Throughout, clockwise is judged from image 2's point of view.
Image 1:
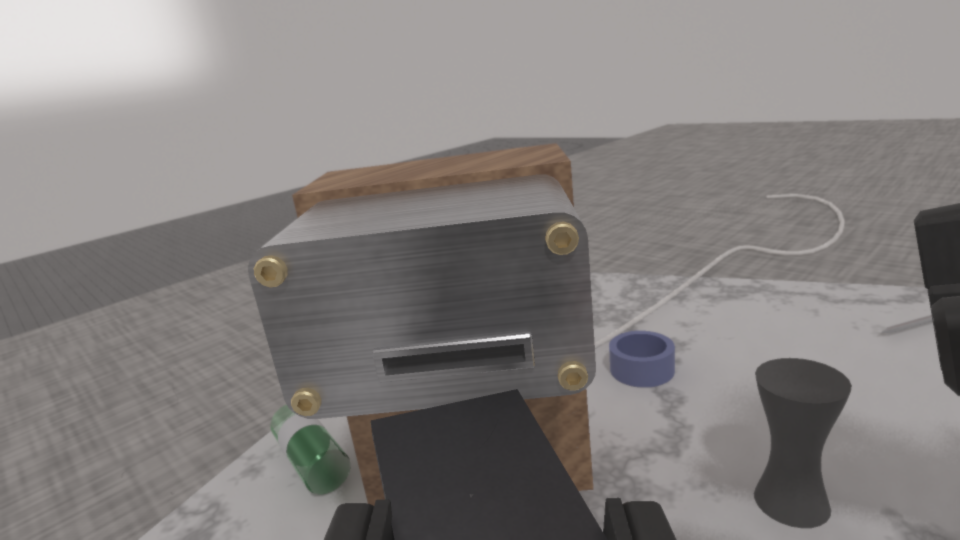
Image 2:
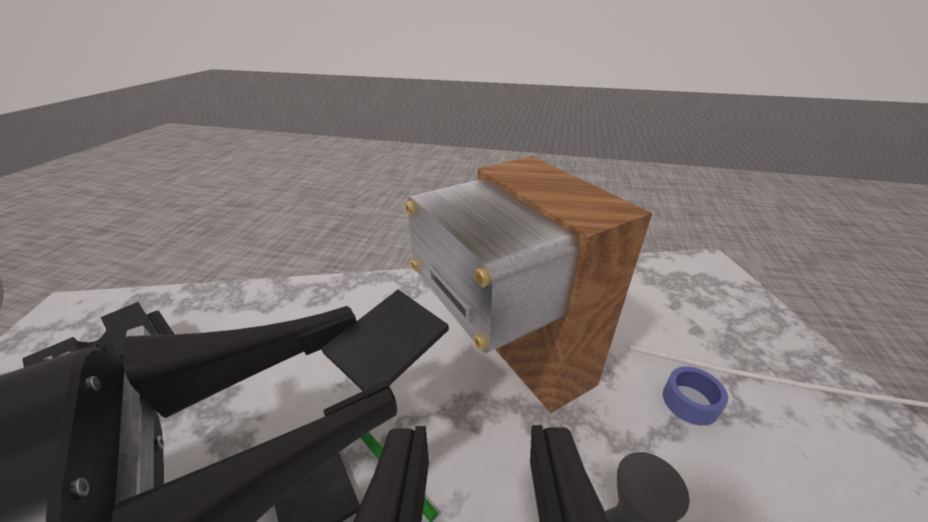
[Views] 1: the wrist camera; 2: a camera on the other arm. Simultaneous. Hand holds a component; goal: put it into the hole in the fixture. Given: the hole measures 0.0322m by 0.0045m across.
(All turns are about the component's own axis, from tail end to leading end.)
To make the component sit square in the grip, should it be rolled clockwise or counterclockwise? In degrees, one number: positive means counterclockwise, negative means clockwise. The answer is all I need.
1.0

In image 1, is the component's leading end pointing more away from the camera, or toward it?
Away
